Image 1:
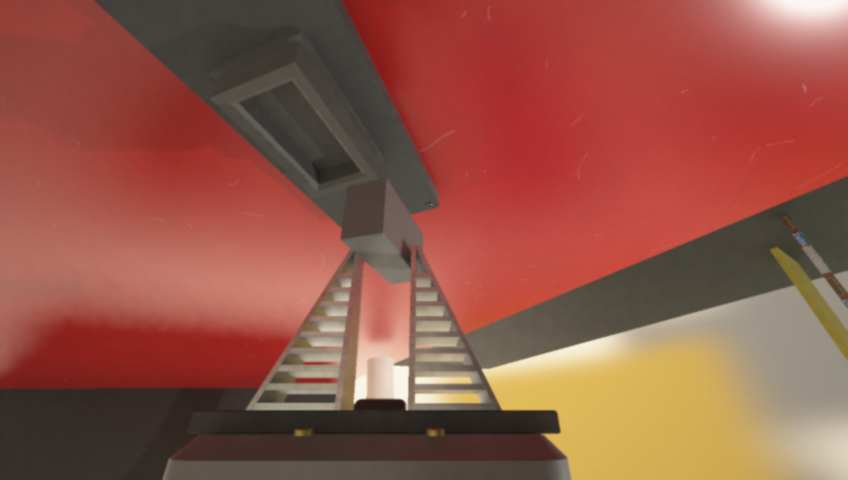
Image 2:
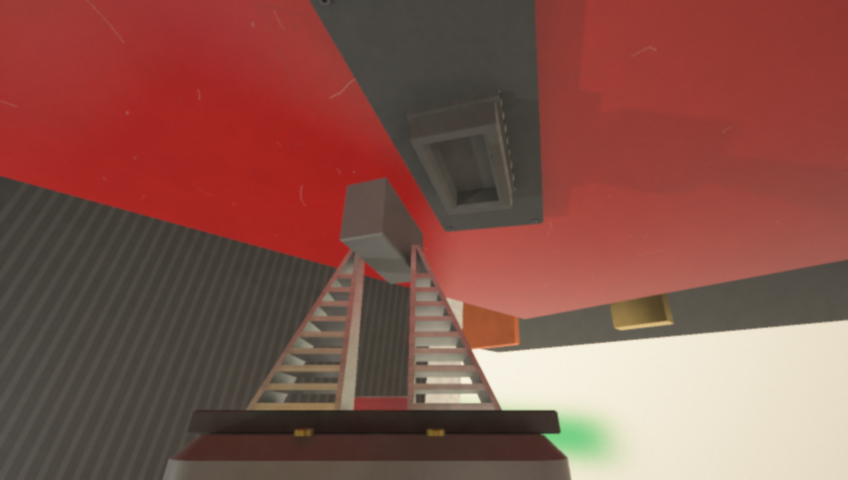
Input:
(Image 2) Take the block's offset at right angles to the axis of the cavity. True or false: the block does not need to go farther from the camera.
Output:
False
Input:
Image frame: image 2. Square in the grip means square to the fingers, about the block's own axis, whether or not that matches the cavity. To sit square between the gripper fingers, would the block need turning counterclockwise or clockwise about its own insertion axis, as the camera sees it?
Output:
Clockwise
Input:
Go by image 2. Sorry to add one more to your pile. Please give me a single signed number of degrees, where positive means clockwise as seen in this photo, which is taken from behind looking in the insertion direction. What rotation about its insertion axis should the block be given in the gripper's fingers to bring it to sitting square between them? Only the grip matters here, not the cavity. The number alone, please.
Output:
18
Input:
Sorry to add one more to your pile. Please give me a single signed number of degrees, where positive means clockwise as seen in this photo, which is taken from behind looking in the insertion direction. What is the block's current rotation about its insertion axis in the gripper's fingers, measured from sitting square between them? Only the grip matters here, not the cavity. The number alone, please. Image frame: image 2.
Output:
-18
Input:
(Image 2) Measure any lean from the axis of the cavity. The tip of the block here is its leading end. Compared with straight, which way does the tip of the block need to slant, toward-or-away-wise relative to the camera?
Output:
Toward the camera
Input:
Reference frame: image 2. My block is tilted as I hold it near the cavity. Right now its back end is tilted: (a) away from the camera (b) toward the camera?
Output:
b
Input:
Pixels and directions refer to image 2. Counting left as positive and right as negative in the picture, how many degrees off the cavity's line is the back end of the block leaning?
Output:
-4°
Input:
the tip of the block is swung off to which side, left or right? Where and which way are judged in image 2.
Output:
left
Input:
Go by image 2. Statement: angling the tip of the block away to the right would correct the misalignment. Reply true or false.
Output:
true
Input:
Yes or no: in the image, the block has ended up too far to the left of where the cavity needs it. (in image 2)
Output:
Yes
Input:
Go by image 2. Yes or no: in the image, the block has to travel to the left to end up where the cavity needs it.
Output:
No
